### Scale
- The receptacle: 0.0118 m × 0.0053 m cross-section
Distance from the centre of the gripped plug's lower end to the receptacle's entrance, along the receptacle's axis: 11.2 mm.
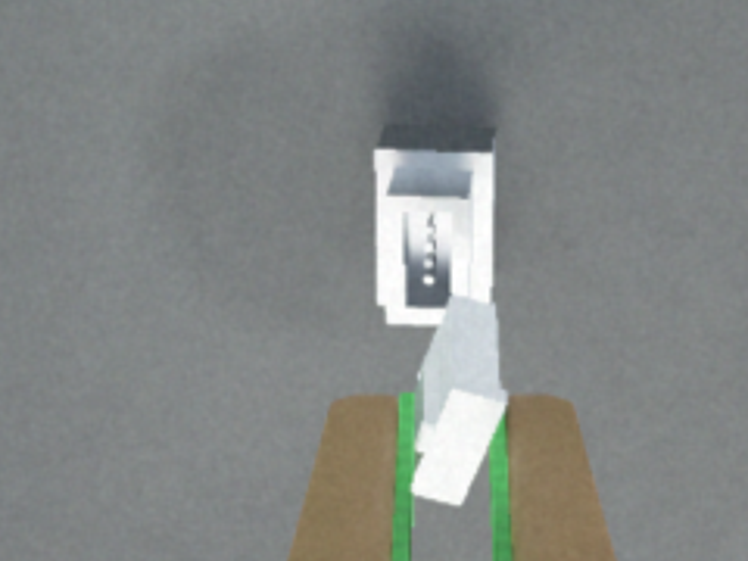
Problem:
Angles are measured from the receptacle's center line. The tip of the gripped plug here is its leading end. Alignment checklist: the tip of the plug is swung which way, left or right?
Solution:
left
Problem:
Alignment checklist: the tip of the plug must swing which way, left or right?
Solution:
right
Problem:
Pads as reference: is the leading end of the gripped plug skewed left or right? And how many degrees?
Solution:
0.0 degrees
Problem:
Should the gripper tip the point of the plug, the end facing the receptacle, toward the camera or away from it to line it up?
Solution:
Away from it
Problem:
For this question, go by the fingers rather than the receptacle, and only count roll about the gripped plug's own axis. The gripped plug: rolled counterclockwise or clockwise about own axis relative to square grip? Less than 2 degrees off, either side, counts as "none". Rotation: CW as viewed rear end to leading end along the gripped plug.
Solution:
Clockwise
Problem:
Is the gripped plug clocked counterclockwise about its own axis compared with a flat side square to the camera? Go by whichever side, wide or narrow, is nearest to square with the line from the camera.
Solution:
No
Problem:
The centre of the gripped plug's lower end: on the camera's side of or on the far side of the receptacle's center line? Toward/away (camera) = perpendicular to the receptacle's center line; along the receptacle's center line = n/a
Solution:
Far side
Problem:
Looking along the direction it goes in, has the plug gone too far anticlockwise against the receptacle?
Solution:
No
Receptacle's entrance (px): (427, 262)
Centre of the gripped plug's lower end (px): (455, 339)
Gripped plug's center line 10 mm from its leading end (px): (456, 402)
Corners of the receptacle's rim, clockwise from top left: (402, 211), (451, 213), (451, 310), (403, 308)
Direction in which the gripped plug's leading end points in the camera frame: [0.00, -0.49, 0.87]
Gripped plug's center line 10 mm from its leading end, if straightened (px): (447, 394)
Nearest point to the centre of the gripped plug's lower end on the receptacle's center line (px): (415, 313)
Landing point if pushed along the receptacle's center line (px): (464, 286)
